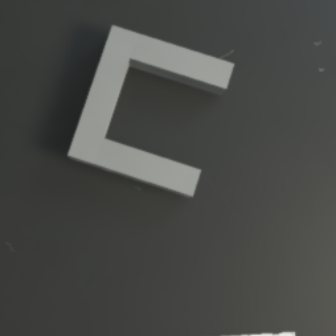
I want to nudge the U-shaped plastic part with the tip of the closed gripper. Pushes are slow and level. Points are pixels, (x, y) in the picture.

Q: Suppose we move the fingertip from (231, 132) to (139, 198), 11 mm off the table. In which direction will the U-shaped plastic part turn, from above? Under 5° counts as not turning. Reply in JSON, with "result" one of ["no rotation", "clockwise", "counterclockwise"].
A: {"result": "clockwise"}
